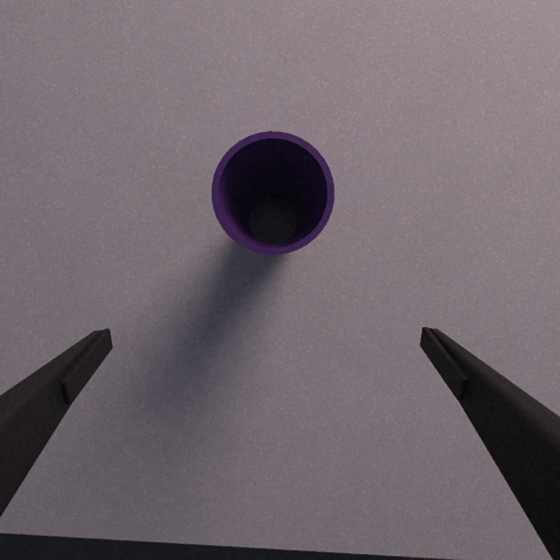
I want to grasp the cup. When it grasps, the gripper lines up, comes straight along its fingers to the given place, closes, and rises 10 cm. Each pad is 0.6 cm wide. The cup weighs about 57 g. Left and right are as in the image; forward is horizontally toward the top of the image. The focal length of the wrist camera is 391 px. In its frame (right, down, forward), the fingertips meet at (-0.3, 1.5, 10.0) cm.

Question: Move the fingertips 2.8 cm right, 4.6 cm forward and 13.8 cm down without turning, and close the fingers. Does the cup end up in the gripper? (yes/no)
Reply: no

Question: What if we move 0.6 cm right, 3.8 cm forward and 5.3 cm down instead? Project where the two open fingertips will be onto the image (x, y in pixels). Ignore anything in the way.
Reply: (181, 216) and (384, 216)

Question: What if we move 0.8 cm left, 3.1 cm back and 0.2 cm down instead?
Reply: (84, 455) and (385, 451)

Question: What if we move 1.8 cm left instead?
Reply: (39, 338) and (350, 336)

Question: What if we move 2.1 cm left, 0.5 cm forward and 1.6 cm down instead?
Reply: (61, 310) and (329, 309)
